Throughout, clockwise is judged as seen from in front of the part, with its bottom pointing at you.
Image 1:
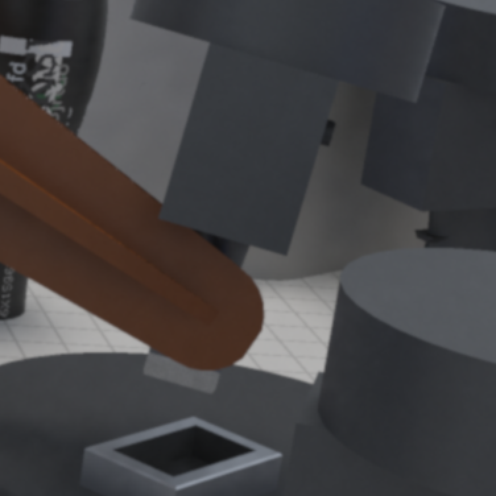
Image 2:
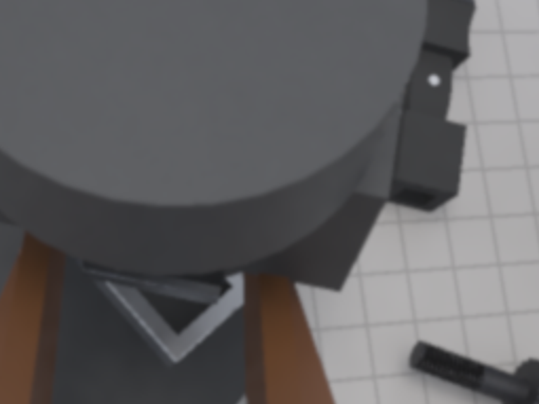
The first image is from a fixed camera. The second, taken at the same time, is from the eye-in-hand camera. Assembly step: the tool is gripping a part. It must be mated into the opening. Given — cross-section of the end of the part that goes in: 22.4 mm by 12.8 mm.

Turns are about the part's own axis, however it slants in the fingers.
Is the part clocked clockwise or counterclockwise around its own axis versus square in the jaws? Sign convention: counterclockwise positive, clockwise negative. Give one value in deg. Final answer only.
10
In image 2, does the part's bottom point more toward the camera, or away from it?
away
